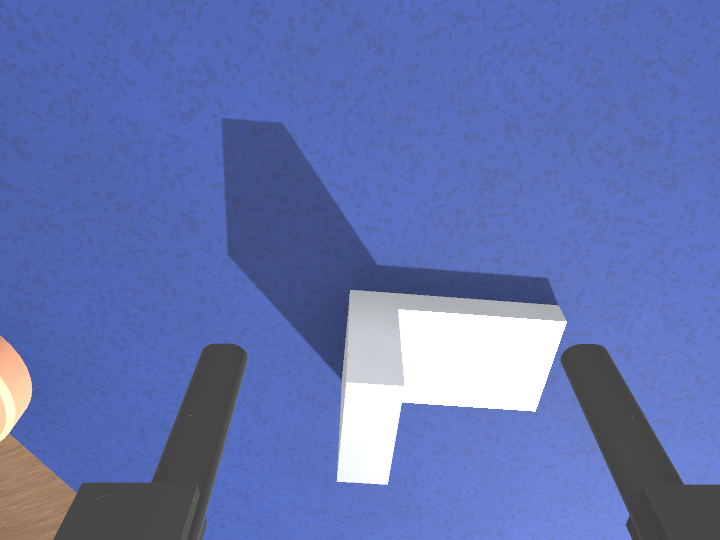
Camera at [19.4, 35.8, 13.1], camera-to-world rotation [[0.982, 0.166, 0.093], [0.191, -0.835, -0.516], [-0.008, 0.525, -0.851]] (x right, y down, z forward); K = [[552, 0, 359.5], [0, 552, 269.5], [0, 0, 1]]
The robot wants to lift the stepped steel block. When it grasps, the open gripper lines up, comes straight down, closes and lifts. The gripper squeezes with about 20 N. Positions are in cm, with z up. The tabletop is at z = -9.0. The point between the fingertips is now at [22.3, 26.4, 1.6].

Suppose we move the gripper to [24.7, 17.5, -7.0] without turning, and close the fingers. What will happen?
It's held firmly, and lifts cleanly.

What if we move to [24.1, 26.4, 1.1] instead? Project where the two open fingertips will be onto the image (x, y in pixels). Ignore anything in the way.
[315, 352] and [615, 353]

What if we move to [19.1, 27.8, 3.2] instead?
[98, 335] and [467, 335]

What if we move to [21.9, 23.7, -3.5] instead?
[255, 318] and [480, 318]

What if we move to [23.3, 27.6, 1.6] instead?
[290, 326] and [612, 326]

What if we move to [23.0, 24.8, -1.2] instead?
[279, 339] and [533, 339]
